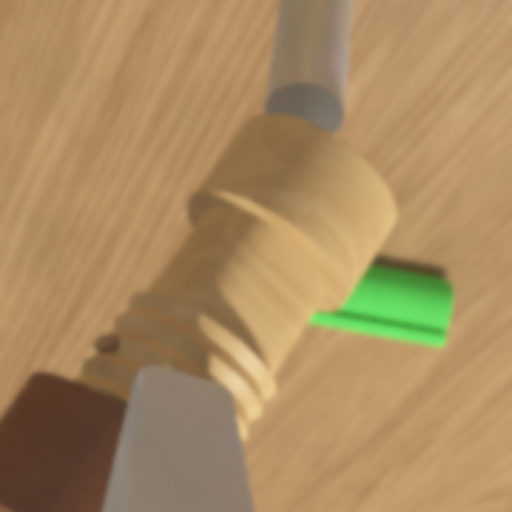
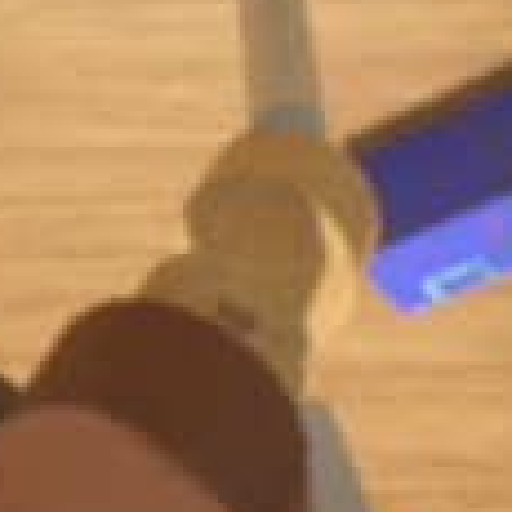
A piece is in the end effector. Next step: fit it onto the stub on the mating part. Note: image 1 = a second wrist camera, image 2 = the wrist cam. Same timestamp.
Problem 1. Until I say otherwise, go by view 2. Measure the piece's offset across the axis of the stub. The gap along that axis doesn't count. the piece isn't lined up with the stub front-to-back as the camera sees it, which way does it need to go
forward, toward the camera
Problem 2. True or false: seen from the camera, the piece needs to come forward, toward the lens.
True
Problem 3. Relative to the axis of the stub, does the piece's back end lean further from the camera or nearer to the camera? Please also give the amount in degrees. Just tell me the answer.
22° nearer
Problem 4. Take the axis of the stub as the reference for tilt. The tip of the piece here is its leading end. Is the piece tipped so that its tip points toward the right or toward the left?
Its tip points toward the right.
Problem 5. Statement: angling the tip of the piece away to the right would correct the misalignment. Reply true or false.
false
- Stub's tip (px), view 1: (304, 113)
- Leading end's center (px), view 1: (318, 175)
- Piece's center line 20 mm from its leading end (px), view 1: (230, 303)
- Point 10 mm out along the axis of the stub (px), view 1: (297, 169)
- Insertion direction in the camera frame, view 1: [0.07, -0.76, 0.65]
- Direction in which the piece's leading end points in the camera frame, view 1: [0.51, -0.77, 0.39]
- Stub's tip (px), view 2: (288, 130)
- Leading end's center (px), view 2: (292, 205)
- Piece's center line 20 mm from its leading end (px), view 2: (240, 301)
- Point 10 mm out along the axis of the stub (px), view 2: (295, 193)
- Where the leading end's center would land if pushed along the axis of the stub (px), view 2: (284, 145)
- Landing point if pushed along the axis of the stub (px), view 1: (323, 123)
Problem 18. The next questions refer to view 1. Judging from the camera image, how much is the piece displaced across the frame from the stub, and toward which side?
3 mm toward the right
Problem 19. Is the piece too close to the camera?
No.
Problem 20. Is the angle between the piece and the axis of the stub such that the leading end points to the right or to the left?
Right
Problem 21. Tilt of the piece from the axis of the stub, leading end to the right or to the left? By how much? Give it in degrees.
25° right
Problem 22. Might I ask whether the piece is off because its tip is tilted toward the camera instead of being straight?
Yes
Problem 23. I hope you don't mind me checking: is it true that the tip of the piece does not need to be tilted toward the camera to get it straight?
Yes
